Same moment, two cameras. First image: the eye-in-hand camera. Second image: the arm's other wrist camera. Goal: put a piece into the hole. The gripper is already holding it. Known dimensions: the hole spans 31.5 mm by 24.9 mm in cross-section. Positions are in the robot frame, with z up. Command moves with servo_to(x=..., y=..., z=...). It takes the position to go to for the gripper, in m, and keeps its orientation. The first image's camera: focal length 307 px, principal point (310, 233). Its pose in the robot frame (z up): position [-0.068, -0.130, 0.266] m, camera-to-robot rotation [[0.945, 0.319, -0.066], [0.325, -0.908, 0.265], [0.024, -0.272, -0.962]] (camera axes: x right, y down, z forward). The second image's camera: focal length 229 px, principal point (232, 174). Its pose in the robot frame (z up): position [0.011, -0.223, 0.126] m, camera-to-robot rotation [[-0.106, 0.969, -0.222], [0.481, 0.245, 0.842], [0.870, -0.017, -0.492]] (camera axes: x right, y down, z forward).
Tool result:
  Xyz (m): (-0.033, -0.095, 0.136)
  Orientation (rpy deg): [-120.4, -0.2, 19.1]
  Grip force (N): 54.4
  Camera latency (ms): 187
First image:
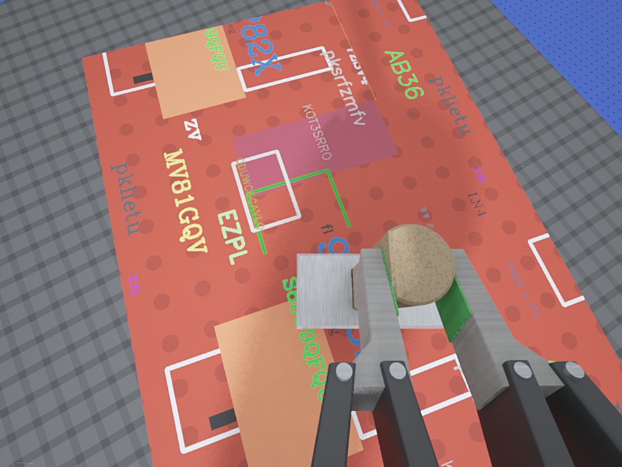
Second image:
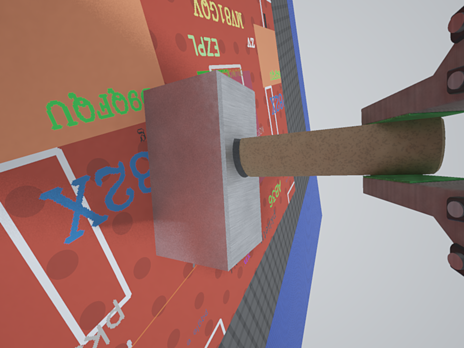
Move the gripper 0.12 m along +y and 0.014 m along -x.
servo_to(x=-0.047, y=0.025, z=0.136)
